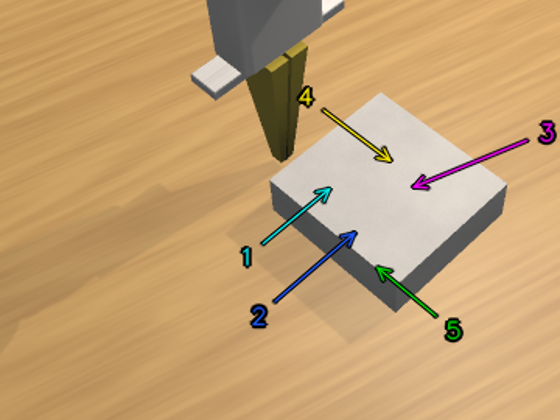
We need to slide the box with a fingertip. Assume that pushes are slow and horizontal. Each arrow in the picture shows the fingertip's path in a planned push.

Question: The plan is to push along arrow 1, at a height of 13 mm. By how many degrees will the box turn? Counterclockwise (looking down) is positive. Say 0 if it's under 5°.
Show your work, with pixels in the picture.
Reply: The push goes from (262, 243) to (329, 189).
In the picture, it goes mostly right.
The center of mass is at (387, 197).
The push's line passes above the center of mass.
Pushing right, above the center of mass, turns it clockwise.
Answer: -16
